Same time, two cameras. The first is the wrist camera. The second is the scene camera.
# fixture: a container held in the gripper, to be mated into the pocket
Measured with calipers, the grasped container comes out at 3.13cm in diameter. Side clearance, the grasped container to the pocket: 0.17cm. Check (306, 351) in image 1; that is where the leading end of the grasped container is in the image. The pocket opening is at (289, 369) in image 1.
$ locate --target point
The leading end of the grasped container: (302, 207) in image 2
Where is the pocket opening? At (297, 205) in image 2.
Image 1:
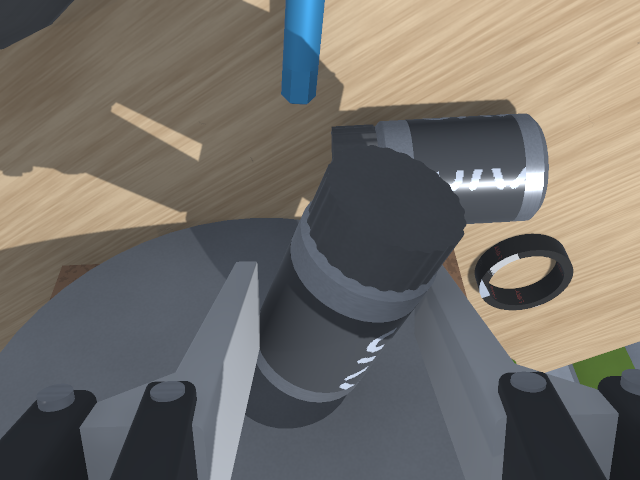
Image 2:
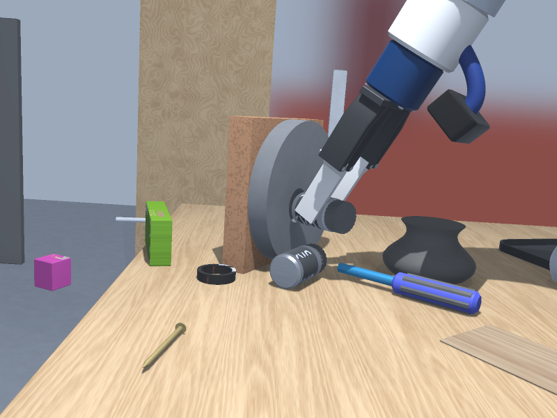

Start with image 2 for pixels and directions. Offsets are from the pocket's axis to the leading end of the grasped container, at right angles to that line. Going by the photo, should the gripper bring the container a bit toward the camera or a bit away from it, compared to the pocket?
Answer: A bit away from the camera, 5 mm.
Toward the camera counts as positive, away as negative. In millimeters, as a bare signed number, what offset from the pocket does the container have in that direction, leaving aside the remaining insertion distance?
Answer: 5
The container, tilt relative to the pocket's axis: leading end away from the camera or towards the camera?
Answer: away
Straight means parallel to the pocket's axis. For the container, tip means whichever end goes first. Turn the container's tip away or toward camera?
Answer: toward
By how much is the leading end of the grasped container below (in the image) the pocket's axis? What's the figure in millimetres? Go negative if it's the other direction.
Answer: 1
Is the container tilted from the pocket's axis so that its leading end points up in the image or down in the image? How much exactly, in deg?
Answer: up, 3 degrees
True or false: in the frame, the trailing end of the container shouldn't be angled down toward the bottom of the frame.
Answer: True
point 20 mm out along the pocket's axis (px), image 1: (284, 326)
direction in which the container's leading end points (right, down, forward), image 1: [-0.33, 0.65, 0.68]
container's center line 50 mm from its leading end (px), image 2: (338, 216)
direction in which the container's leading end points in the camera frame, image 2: [-0.63, -0.17, 0.76]
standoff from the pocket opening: 8 mm
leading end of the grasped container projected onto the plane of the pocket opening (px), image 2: (295, 206)
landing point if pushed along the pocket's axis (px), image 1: (308, 367)
